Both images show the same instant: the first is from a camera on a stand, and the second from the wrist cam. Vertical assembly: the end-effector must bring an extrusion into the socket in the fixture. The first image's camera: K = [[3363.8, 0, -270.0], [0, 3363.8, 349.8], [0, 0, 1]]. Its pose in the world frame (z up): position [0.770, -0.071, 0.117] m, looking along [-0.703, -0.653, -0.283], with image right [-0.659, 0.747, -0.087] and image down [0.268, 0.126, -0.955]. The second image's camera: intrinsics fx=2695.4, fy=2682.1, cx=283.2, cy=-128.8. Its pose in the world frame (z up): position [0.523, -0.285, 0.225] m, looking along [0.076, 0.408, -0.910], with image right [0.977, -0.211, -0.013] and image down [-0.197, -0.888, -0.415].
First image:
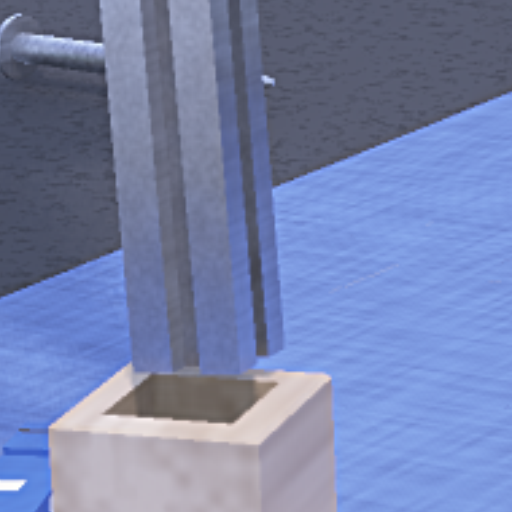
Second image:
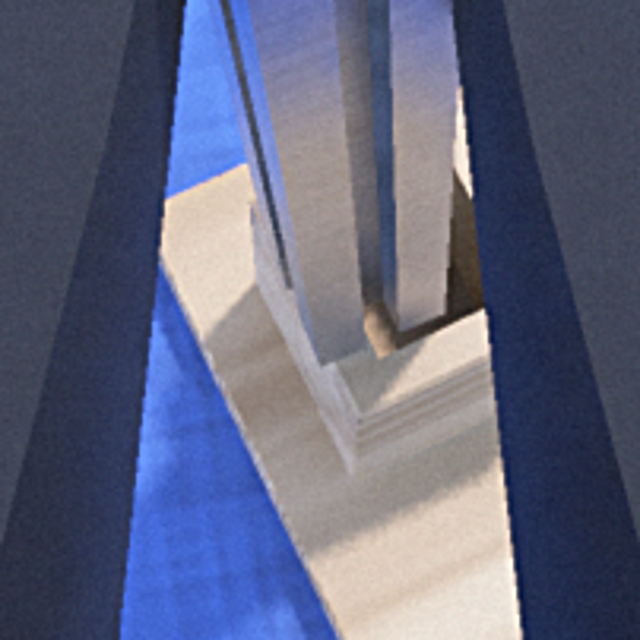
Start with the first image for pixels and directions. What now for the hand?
Swing the extrusion's top 2° to the right and 5° toward the viewer, pivoting on its tip. Twist it 3° anticlockwise, as seen from its top. Shift the extrusion 1.7 mm to the left and 4.8 mm toward the viewer. Then push it straight in.
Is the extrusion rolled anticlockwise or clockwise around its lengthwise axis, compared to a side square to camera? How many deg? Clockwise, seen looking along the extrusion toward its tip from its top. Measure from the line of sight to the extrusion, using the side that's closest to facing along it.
clockwise, 24°
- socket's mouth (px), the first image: (191, 398)
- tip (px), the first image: (209, 360)
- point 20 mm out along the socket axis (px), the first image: (179, 172)
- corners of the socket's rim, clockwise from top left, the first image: (101, 414), (151, 373), (280, 382), (232, 424)
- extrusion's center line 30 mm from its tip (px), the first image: (180, 18)
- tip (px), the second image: (355, 279)
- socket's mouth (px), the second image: (414, 256)
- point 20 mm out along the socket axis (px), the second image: (424, 173)
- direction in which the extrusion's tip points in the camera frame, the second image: [0.05, 0.33, 0.94]
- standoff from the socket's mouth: 1.8 mm
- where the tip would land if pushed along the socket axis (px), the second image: (355, 286)
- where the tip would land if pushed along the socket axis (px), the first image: (210, 380)
